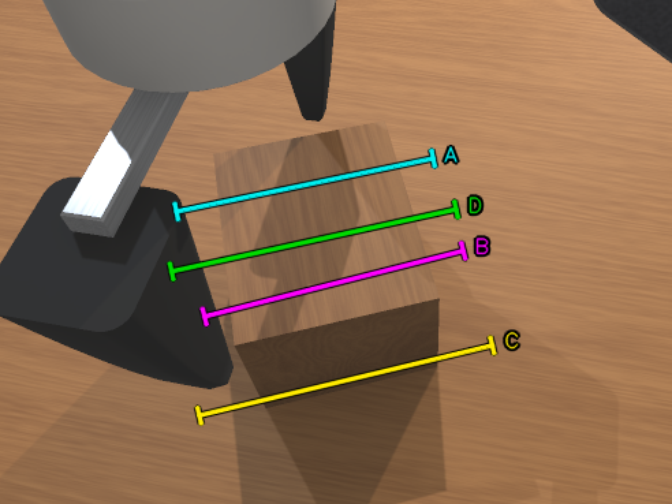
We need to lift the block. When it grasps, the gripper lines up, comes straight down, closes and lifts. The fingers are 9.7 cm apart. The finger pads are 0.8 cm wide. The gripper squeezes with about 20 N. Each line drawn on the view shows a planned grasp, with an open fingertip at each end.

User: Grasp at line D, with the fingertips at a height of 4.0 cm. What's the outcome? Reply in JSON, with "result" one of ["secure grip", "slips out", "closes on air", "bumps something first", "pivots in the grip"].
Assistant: {"result": "secure grip"}
